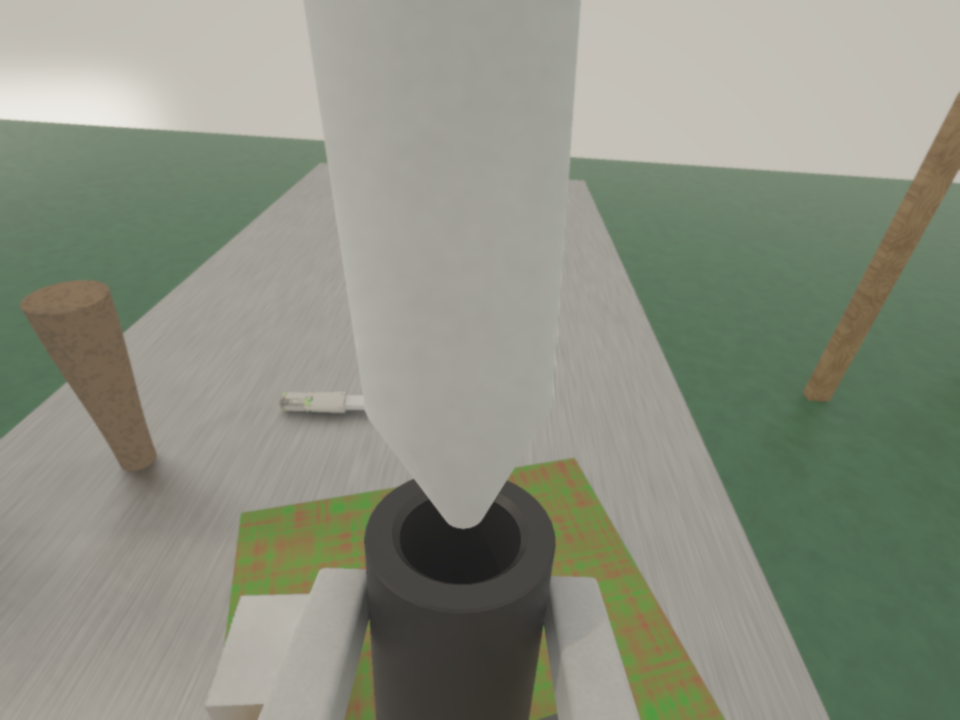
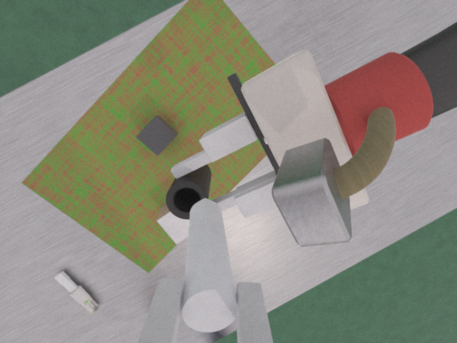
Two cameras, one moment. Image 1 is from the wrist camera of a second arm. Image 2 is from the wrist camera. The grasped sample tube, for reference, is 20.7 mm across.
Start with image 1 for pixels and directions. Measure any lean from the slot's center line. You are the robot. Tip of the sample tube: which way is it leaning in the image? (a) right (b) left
a
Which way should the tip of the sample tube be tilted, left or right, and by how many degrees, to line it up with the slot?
Left, 4 degrees
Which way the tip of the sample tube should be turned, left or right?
It should be turned to the left.
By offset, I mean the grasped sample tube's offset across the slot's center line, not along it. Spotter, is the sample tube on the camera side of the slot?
Yes
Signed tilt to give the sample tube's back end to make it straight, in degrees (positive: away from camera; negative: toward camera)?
+4°
